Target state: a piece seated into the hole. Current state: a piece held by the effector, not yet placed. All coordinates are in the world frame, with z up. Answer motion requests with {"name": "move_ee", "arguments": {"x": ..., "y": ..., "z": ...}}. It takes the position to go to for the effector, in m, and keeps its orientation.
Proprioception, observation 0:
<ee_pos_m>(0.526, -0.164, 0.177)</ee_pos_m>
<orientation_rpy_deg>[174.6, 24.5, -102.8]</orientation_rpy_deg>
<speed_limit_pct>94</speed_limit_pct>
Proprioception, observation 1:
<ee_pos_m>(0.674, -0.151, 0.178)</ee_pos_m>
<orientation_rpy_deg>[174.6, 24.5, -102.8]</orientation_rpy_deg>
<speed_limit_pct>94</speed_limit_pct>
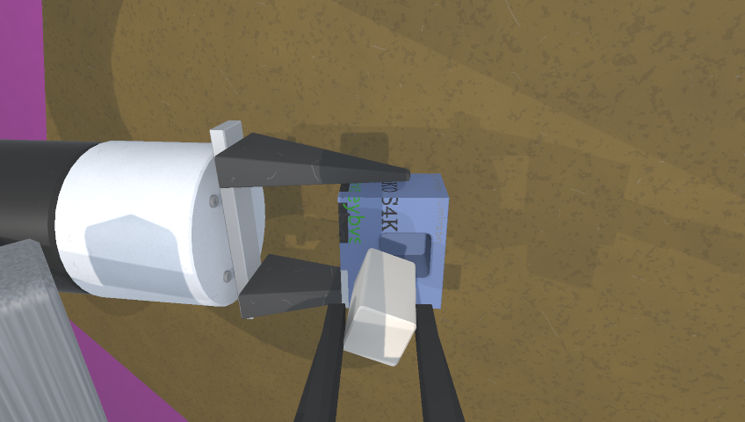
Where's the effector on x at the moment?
0.674 m
